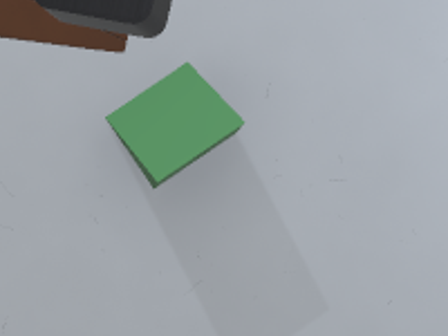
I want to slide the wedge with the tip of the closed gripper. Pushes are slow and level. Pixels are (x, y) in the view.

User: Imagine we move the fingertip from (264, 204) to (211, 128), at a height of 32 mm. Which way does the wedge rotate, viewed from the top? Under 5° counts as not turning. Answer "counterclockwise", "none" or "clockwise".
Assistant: counterclockwise

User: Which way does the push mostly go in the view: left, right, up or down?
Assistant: up
